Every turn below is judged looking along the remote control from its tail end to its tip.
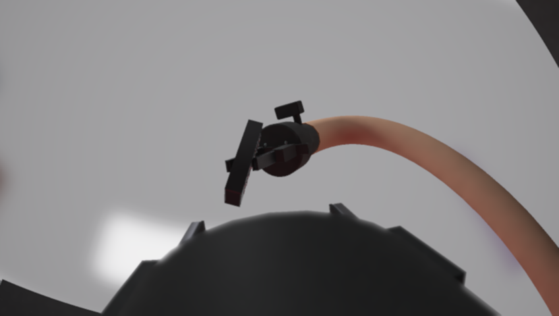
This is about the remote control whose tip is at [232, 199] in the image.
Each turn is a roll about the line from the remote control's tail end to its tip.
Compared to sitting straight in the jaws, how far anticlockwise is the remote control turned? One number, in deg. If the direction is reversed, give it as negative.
31
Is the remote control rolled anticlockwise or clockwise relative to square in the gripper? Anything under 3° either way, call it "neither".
anticlockwise
